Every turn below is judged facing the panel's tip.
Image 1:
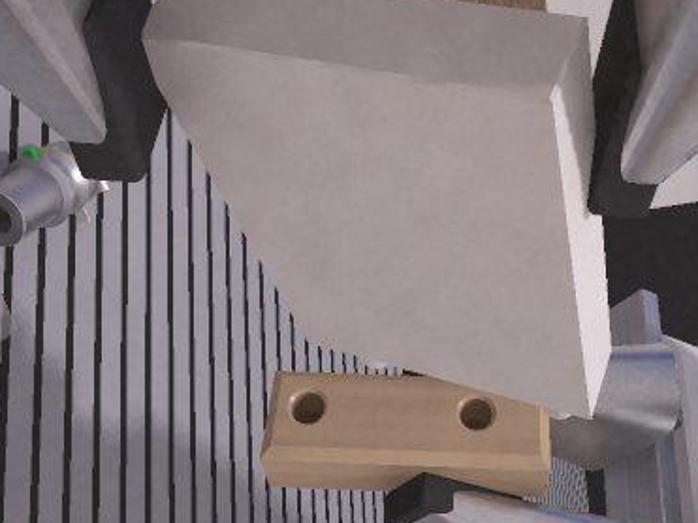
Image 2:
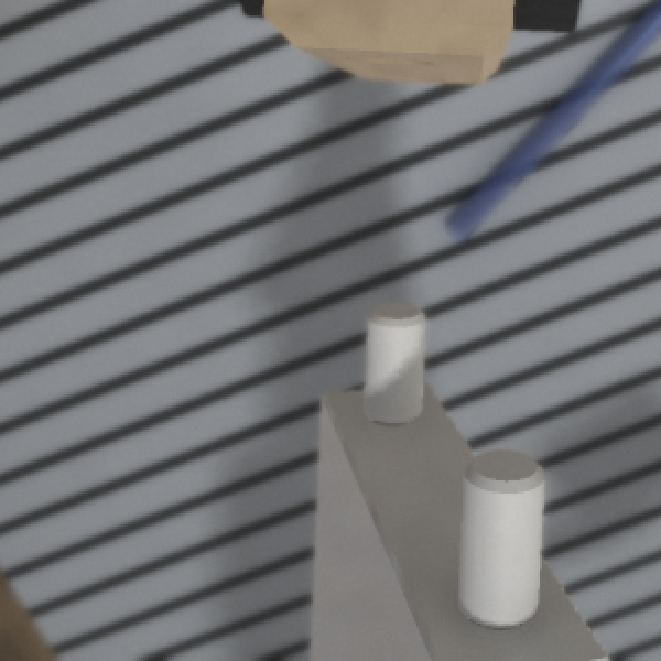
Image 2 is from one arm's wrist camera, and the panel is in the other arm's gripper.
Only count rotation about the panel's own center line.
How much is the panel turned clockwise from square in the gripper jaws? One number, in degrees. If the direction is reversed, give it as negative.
-18
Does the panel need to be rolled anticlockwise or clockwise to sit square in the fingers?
clockwise
